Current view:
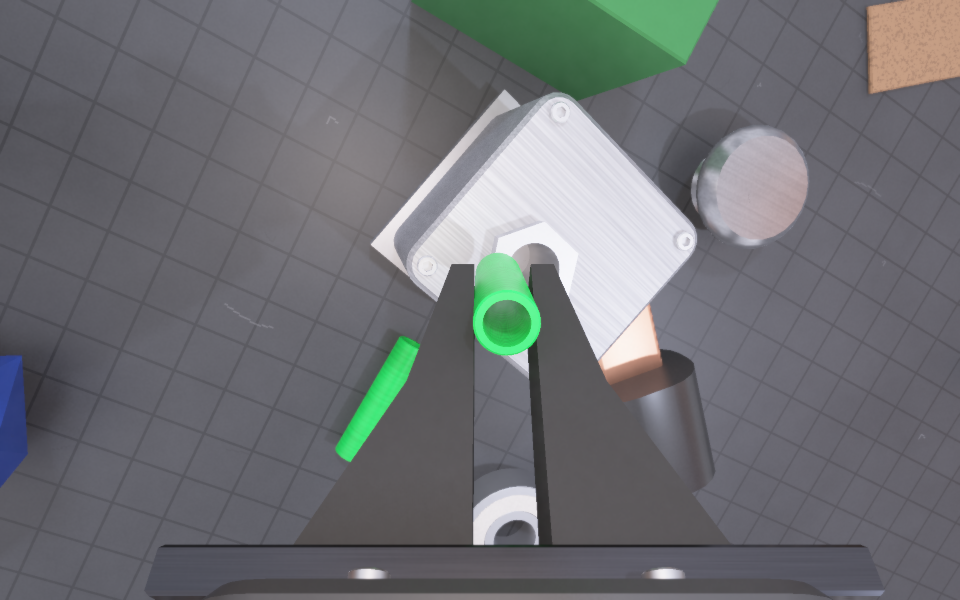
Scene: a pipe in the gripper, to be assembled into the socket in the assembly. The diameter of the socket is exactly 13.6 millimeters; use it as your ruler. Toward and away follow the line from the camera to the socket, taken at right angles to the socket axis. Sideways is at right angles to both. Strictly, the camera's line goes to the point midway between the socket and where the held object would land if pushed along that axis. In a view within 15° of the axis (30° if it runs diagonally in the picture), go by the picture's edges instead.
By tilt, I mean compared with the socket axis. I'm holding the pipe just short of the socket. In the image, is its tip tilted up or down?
Up
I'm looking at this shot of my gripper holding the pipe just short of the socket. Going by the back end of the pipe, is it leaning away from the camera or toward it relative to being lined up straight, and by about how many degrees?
Toward the camera, 10.0°
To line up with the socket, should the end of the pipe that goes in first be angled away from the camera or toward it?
toward
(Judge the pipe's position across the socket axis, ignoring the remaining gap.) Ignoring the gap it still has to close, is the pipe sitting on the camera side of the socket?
Yes
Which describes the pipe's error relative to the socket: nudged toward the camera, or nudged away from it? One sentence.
It's nudged toward the camera.
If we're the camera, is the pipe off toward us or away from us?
toward us
